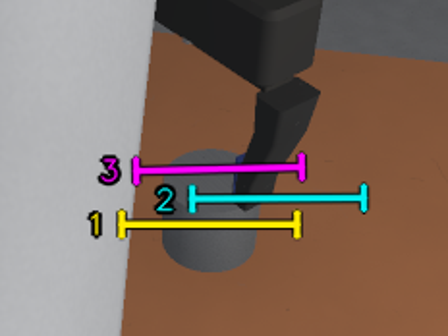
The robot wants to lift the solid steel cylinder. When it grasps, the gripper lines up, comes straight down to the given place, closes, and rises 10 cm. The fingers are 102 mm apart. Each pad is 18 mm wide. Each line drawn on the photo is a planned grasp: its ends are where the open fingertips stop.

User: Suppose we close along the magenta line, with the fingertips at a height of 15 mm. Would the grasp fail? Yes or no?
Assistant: Yes
